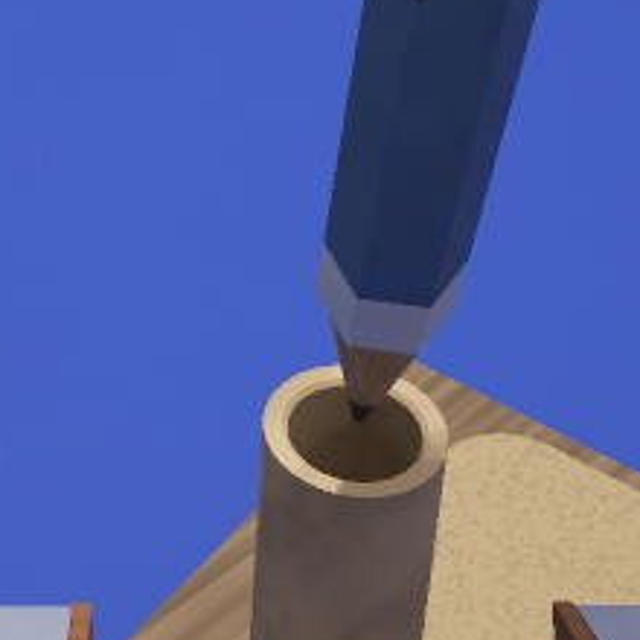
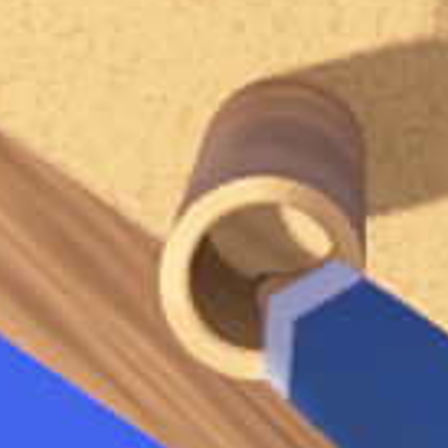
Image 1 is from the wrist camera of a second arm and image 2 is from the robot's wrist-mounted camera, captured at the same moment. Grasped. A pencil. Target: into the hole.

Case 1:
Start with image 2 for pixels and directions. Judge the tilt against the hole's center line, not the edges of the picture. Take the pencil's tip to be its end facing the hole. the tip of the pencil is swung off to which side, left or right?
left
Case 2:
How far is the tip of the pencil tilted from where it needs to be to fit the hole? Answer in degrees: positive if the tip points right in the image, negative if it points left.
-17.1°
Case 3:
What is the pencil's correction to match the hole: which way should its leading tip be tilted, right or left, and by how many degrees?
Right, 17.1 degrees
